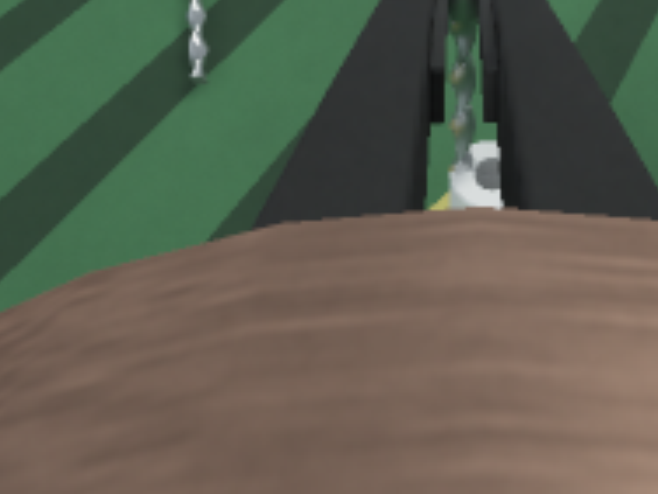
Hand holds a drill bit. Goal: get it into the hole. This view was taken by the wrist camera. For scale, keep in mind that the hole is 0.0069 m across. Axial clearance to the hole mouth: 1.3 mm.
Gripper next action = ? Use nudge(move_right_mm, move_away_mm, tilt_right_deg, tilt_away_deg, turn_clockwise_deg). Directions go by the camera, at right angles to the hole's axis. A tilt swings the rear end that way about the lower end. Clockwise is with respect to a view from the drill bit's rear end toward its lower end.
nudge(5.8, -0.2, 0, 1, 0)
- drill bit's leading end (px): x=461, y=167
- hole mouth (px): x=491, y=173
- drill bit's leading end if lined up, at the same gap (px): x=491, y=169
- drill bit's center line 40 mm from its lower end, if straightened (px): x=463, y=13
